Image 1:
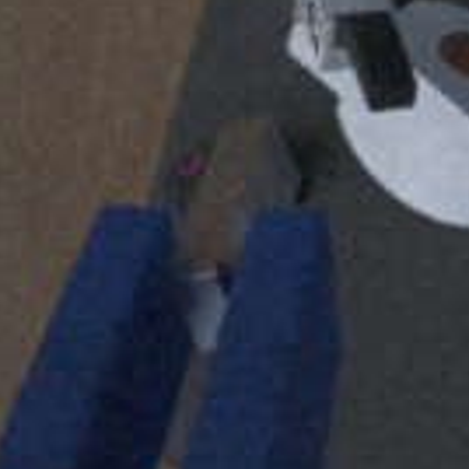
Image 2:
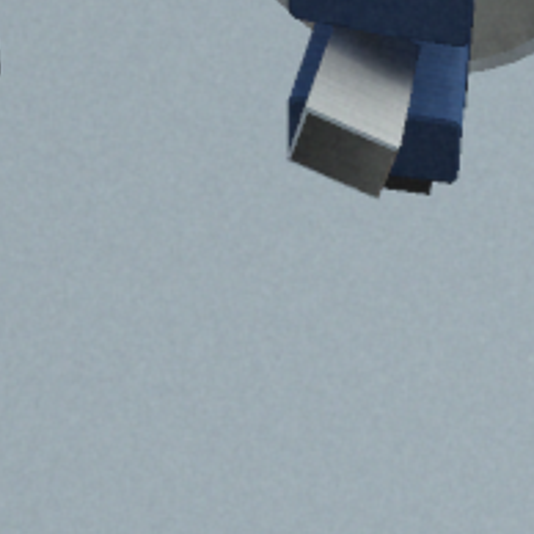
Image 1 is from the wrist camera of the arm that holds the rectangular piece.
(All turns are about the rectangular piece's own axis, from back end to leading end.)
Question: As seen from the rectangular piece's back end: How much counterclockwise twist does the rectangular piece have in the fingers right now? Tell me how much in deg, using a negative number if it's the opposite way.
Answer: 17

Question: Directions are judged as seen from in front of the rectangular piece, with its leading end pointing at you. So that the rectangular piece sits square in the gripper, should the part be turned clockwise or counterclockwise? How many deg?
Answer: 17 degrees counterclockwise

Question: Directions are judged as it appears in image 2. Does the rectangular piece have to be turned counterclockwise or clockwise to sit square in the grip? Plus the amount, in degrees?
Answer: 17 degrees counterclockwise

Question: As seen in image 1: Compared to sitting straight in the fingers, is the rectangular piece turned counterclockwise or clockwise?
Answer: Counterclockwise
